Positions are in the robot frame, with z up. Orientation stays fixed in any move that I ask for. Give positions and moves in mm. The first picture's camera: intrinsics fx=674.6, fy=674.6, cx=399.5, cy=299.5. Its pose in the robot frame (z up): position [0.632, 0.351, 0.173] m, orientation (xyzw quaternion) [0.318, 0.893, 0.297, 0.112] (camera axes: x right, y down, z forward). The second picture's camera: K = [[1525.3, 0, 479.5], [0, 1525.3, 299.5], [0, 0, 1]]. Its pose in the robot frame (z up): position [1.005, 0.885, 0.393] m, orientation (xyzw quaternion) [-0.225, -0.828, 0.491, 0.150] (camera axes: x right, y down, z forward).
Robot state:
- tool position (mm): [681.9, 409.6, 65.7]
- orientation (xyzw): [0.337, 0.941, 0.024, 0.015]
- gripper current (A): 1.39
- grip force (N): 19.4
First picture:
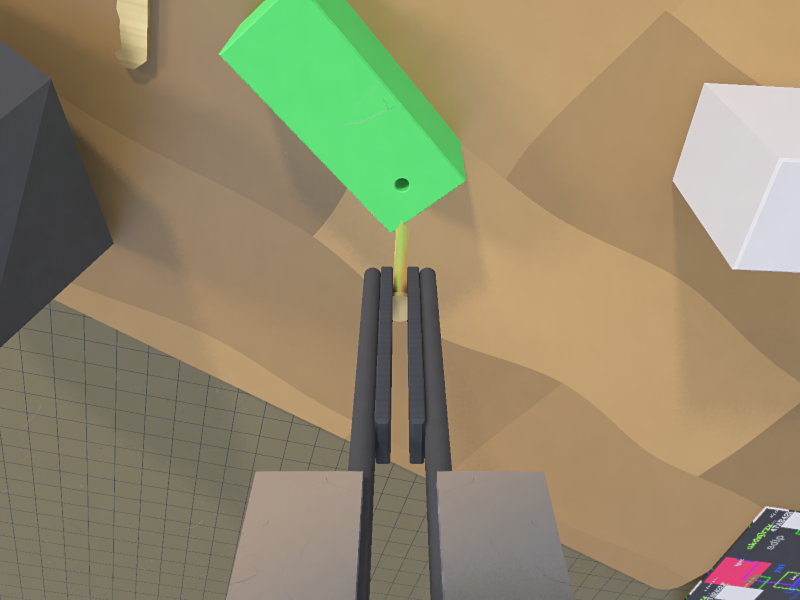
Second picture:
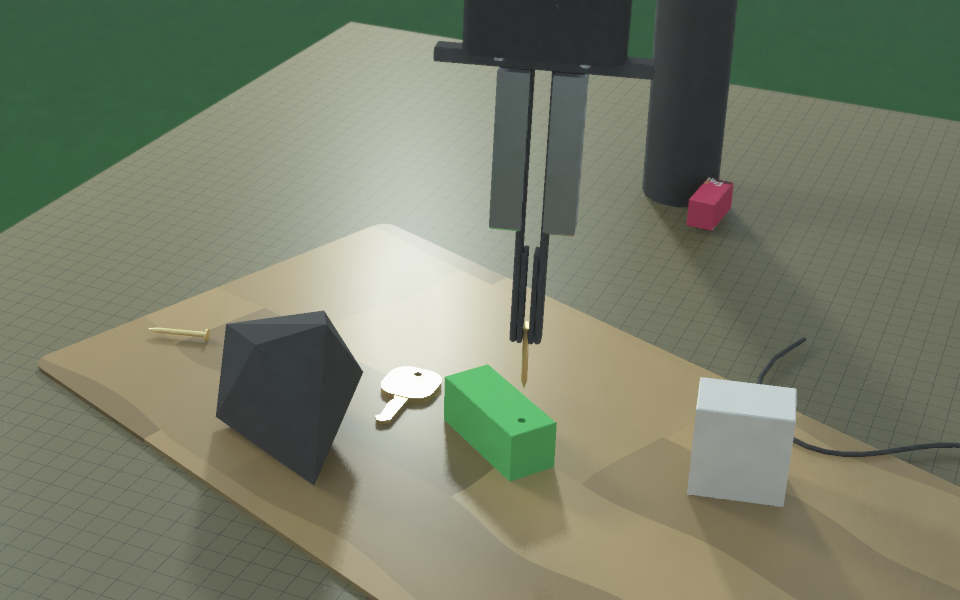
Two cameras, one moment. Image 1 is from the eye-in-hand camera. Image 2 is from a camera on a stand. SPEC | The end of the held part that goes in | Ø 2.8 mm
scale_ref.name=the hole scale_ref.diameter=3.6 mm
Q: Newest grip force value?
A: 19.4 N

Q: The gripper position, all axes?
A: [681.9, 409.6, 65.7]

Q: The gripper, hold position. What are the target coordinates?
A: [681.9, 409.6, 65.7]
